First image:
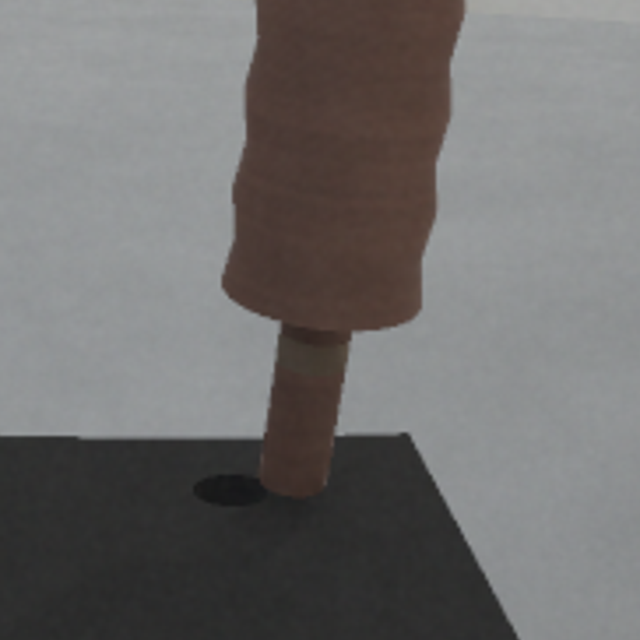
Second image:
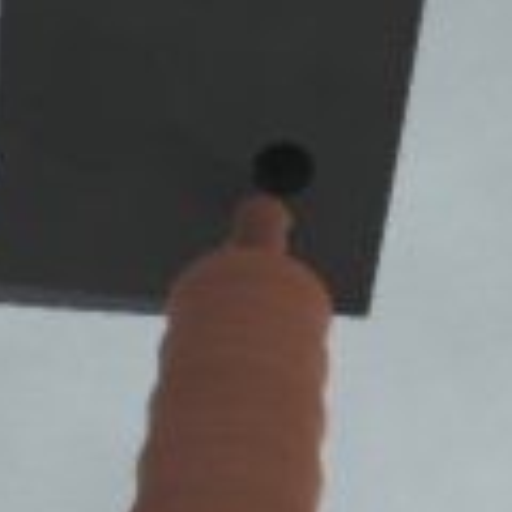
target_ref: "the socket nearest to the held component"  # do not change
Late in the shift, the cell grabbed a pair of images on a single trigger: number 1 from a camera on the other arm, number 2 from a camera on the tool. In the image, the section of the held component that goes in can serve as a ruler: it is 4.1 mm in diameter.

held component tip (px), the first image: [292, 480]
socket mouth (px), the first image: [231, 490]
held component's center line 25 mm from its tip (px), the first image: [351, 71]
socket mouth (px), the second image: [283, 170]
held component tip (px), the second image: [260, 215]
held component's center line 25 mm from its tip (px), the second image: [234, 437]
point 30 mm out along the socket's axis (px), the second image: [305, 409]
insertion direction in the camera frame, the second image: [0.03, -0.33, 0.94]
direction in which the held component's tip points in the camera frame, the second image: [0.12, -0.40, 0.91]
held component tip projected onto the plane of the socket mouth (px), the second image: [260, 208]
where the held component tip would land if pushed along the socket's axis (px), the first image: [291, 498]

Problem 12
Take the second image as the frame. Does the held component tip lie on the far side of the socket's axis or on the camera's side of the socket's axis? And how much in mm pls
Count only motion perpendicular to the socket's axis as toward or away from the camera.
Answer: far side, 3.1 mm

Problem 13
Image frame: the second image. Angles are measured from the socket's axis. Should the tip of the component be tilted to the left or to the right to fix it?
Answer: The tip should be tilted to the left.

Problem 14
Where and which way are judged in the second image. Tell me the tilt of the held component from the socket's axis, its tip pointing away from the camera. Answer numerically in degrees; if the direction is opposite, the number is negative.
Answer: -4

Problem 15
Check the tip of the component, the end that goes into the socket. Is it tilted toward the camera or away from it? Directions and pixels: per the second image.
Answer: Toward the camera

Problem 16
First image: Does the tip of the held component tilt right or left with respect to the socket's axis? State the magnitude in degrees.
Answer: left, 5°

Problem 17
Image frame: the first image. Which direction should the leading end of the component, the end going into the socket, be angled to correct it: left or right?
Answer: right
